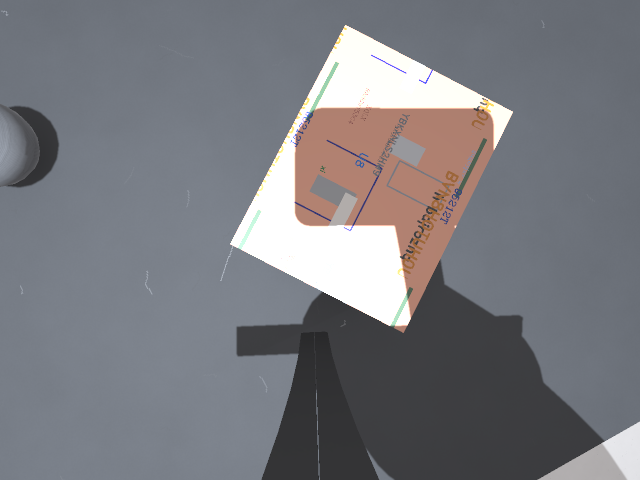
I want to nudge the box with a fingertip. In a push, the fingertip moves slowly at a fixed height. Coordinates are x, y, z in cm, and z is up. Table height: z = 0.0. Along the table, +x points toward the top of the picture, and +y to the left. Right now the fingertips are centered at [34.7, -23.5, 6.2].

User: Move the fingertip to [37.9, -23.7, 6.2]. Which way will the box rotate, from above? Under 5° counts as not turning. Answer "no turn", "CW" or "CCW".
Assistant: CW
